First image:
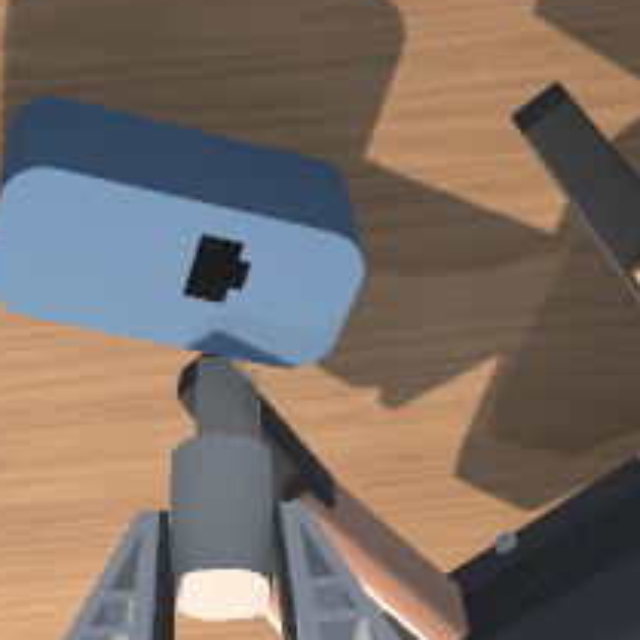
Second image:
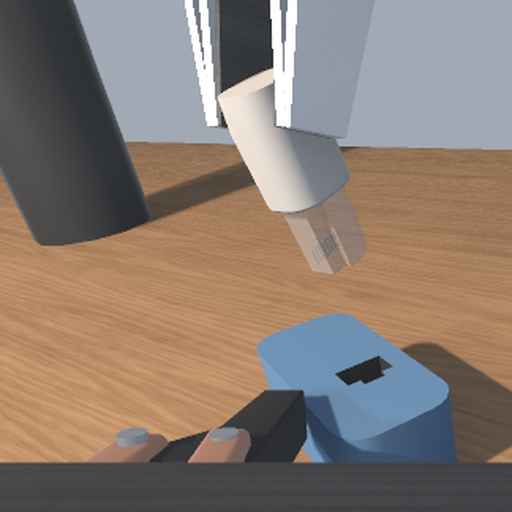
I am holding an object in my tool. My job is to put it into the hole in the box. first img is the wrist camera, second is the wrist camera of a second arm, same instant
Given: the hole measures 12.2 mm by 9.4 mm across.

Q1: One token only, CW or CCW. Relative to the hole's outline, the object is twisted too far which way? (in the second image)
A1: CCW

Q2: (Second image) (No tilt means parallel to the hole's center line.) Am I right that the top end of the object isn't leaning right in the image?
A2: Yes

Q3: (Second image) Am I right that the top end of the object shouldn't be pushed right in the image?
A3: No

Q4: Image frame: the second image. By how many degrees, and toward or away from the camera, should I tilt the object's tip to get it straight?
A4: 6 degrees, toward the camera.
